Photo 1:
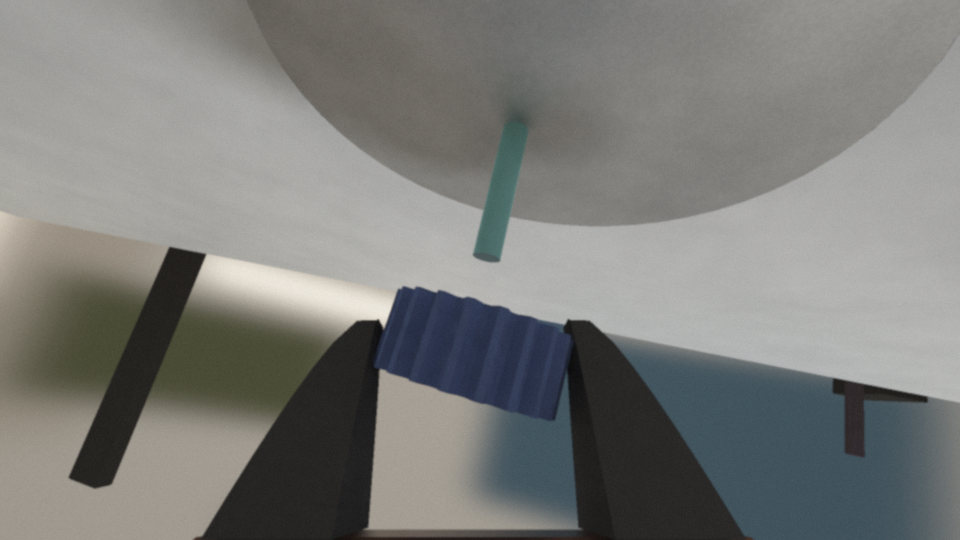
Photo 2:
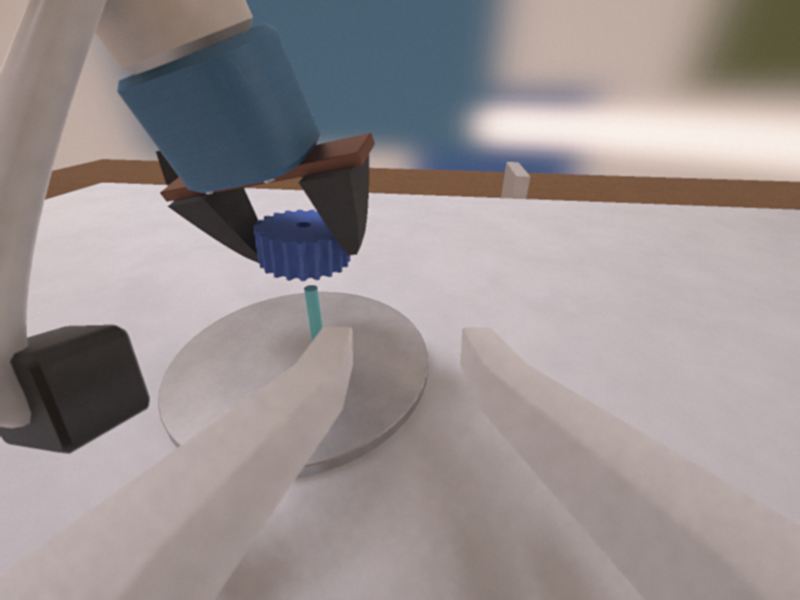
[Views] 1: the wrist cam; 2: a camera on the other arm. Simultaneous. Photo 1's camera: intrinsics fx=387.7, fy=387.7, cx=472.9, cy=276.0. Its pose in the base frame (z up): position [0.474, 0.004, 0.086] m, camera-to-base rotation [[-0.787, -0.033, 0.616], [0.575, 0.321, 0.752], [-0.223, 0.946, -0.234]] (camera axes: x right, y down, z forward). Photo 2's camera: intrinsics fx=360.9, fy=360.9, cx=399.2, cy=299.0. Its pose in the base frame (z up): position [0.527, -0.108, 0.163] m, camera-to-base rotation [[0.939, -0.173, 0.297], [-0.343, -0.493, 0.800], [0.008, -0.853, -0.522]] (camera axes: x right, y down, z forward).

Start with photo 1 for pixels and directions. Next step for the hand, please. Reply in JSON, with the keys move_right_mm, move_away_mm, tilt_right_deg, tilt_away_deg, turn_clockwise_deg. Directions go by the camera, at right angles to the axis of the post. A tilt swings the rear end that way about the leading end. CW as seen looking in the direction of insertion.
{"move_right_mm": -3.2, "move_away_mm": -4.1, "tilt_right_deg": 4, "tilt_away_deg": 0, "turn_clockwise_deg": 0}
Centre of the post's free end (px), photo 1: [486, 257]
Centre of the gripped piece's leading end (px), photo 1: [483, 317]
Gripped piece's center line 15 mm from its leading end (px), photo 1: [469, 366]
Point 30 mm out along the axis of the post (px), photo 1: [463, 357]
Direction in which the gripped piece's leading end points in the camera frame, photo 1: [0.28, -0.93, 0.23]
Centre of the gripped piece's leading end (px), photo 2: [305, 259]
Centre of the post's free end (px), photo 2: [310, 288]
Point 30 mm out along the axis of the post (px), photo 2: [304, 242]
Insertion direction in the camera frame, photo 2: [-0.01, 0.85, 0.52]
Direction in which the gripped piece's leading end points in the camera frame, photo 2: [-0.07, 0.84, 0.53]
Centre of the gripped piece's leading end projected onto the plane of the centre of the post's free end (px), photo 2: [309, 284]
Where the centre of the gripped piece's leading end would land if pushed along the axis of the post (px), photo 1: [495, 263]
